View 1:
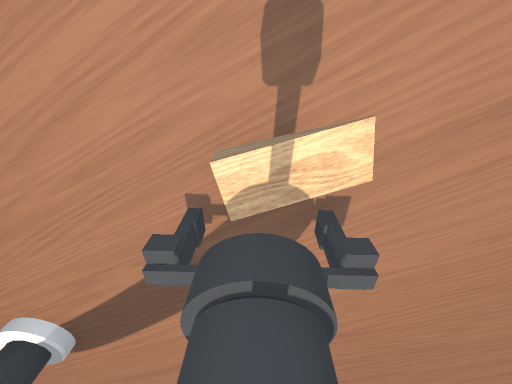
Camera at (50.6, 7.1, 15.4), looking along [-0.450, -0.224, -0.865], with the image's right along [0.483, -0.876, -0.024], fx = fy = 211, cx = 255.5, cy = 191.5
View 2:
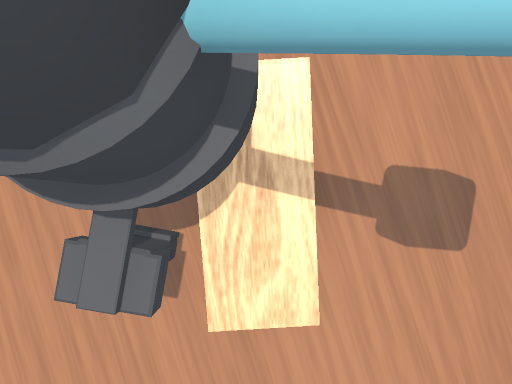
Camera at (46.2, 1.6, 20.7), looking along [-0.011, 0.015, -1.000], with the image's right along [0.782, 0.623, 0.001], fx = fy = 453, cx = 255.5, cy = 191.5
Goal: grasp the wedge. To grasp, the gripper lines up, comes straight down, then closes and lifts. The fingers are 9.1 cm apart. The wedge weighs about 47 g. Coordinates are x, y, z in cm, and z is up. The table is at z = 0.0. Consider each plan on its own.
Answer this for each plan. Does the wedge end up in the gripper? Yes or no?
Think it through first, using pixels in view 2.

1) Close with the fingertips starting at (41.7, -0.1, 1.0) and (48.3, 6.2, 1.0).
Open fingertips: (148, 165) and (356, 147)
Their height above the table: 1.0 cm
Way in: clear.
The fingers overlap it by 1.0 cm from their tips.
Width at the pads: 4.9 cm
Once gripped, the pads press on it head-on.
Weight: about 47 g
Center of mass: (254, 167), 0.5 cm horizontally from the middle of where it's gripped
The pads can hold that.
Answer: Yes

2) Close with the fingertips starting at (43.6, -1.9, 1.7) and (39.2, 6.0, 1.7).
Open fingertips: (152, 227) and (189, 14)
Their height above the table: 1.7 cm
Way in: clear.
The fingers overlap it by 0.7 cm from their tips.
They only catch its edge, so the first finger pushes it aside.
Answer: No

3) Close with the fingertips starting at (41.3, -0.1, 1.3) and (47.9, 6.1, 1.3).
Open fingertips: (139, 159) and (351, 142)
Their height above the table: 1.3 cm
Way in: clear.
The fingers overlap it by 0.7 cm from their tips.
Width at the pads: 4.9 cm
Once gripped, the pads press on it head-on.
Weight: about 47 g
Center of mass: (254, 167), 0.7 cm horizontally from the middle of where it's gripped
The pads can hold that.
Answer: Yes

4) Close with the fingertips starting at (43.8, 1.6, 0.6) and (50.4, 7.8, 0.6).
Open fingertips: (211, 166) and (415, 148)
Their height above the table: 0.6 cm
Way in: a finger hits the wedge at (204, 137).
Answer: No

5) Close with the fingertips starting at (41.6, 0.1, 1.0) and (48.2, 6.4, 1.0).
Open fingertips: (150, 161) and (358, 143)
Their height above the table: 1.0 cm
Way in: clear.
The fingers overlap it by 1.1 cm from their tips.
Width at the pads: 4.9 cm
Once gripped, the pads press on it head-on.
Weight: about 47 g
Center of mass: (254, 167), 0.7 cm horizontally from the middle of where it's gripped
The pads can hold that.
Answer: Yes

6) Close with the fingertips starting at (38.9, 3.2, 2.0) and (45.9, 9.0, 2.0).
Open fingertips: (141, 60) and (360, 56)
Their height above the table: 2.0 cm
Way in: clear.
The fingers overlap it by 0.4 cm from their tips.
Width at the pads: 4.9 cm
Once gripped, the pads press on it head-on.
Weight: about 47 g
Center of mass: (254, 167), 3.9 cm horizontally from the middle of where it's gripped
The pads can hold that.
Answer: Yes
